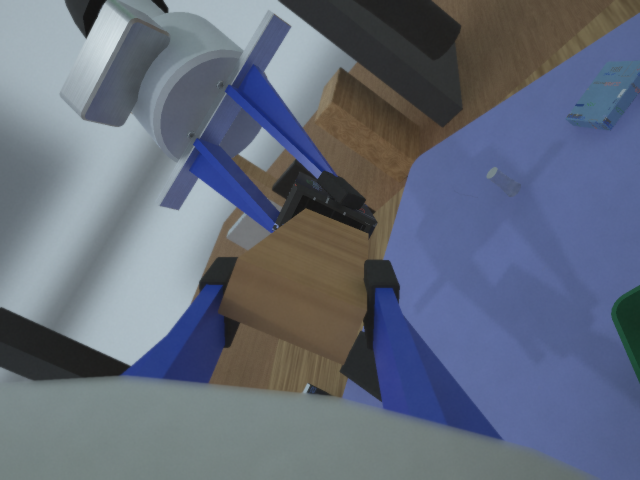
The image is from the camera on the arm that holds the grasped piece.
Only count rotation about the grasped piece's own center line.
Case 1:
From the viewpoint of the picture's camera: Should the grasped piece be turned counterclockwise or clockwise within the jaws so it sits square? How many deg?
counterclockwise, 21°
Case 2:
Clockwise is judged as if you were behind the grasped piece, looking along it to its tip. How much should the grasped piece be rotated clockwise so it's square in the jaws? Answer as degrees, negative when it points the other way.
-21
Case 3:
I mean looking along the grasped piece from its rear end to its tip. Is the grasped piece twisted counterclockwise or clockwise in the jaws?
clockwise
